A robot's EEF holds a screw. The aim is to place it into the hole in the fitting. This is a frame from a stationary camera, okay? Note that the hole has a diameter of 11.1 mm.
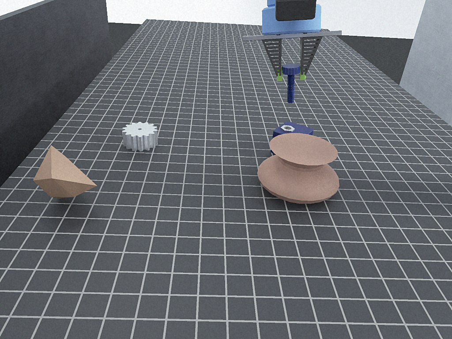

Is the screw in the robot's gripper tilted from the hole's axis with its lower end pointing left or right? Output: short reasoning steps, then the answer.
Lower end at (290, 101)
50 mm back along its center line: (291, 66)
If it were straight, that would be at (296, 66)
The difference has a component of 5.0 px left
At about 0.75 px/mm, that's 5.0 / 0.75 = 6.7 mm
Its top leans asin(6.7 / 50) = 8° that way, so its lower end points right
Final answer: Right
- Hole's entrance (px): (287, 128)
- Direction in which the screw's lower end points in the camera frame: [0.07, 0.86, 0.50]
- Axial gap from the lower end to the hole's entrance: 41.2 mm
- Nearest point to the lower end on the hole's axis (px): (291, 101)
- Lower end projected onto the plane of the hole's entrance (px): (286, 128)
